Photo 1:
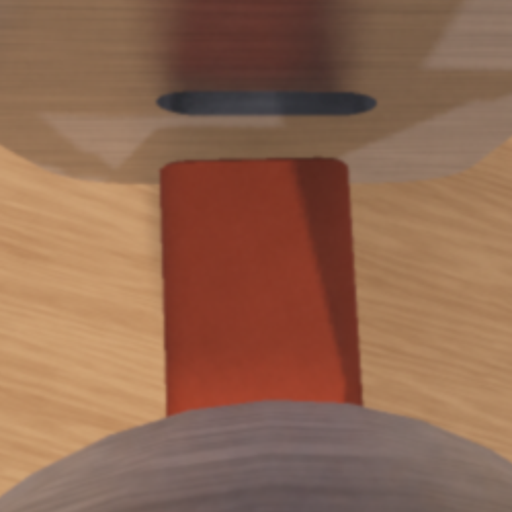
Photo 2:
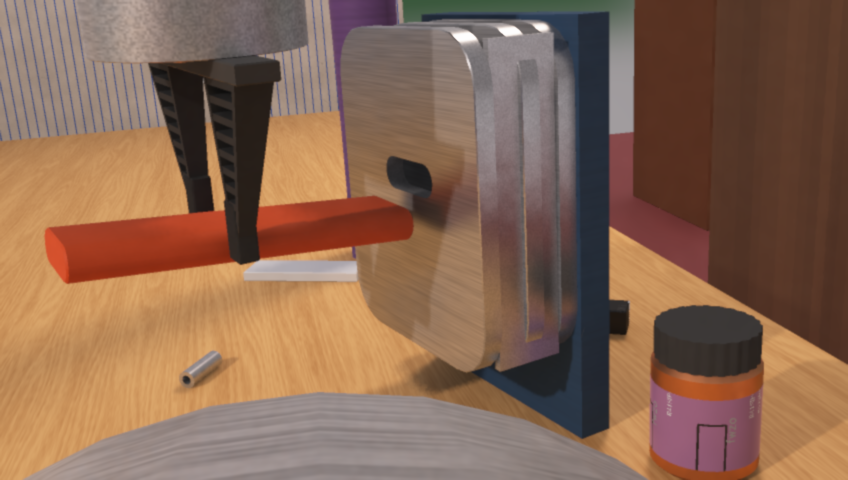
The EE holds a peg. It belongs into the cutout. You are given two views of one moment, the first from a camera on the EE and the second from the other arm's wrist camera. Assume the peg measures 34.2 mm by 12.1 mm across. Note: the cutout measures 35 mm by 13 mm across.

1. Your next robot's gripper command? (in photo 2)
Tilt the peg's rear end 5° down in the image and 3° away from the camera, pivoting on its tip. Roll it 2° counterclockwise, as seen from its rear end. Shift the peg 14 mm up in the image and 7 mm towards the camera. Then slide it straight in.
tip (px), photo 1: (255, 167)
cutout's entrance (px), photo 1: (268, 104)
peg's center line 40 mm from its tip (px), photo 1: (265, 389)
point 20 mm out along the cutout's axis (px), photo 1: (271, 229)
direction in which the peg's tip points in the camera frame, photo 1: [-0.06, -0.99, 0.11]
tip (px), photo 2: (391, 216)
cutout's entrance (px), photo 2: (408, 176)
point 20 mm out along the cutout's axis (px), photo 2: (361, 185)
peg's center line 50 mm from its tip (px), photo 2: (269, 230)
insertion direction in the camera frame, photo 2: [0.86, -0.19, 0.48]
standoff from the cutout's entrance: 7 mm
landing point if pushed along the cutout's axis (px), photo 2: (407, 213)
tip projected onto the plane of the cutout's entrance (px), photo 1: (254, 129)
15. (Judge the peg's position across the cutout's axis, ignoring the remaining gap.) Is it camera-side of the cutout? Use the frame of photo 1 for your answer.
No.
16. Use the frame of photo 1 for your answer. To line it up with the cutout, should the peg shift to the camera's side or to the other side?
the camera's side
